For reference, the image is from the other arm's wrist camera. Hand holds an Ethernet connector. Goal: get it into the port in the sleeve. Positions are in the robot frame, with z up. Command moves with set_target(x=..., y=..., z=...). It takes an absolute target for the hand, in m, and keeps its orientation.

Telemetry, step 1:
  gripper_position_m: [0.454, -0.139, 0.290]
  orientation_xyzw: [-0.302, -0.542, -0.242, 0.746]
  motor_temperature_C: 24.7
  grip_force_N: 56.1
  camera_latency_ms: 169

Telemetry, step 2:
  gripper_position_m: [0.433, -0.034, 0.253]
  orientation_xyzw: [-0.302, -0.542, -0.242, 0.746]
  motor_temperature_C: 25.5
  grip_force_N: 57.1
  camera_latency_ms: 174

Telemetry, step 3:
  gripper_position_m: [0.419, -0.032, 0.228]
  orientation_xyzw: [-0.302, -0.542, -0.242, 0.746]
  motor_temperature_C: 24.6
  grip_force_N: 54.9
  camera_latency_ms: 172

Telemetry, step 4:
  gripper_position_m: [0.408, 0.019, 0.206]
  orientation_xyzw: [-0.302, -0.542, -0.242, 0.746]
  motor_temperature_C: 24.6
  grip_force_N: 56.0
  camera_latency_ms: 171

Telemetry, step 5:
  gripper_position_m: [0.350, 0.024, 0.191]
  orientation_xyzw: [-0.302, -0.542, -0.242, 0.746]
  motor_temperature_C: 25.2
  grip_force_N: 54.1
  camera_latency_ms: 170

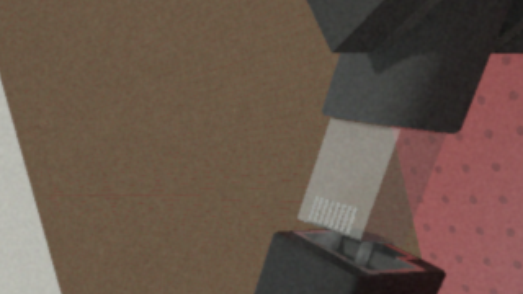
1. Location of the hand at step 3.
[0.419, -0.032, 0.228]
